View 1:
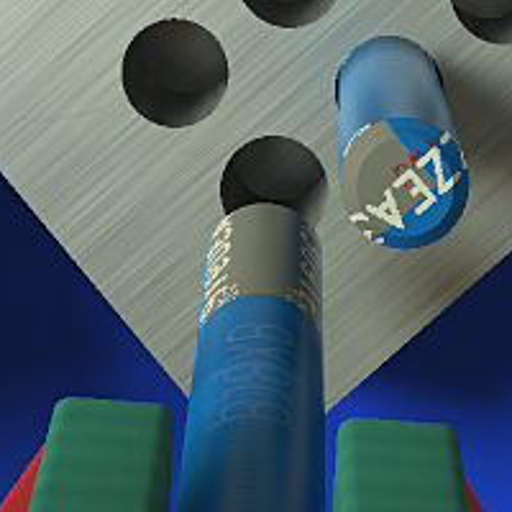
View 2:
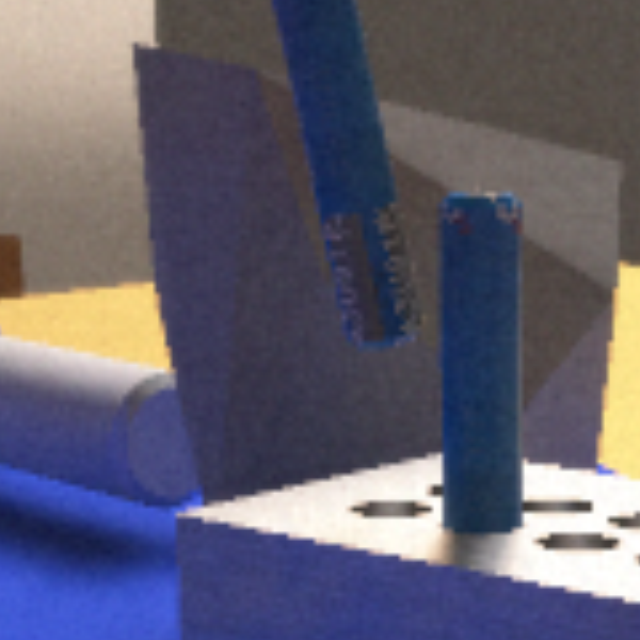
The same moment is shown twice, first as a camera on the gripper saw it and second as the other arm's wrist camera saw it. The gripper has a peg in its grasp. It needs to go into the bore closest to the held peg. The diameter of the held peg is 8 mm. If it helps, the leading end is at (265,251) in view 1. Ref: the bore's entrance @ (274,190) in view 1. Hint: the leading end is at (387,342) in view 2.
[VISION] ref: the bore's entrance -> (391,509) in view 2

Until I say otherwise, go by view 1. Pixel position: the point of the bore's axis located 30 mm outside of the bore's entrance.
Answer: (258,302)
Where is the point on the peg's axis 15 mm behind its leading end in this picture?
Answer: (259,364)
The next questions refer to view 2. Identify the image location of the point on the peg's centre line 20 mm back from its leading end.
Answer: (345,145)
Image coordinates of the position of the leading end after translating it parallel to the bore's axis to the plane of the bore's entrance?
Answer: (390,509)
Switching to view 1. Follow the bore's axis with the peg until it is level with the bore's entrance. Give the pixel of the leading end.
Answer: (274,192)
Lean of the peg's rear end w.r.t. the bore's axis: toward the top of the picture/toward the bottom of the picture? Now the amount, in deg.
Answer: down, 11.5°
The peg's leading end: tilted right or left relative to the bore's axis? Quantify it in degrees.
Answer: left, 0.7°
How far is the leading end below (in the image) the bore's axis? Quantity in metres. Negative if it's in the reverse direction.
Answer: 0.0002
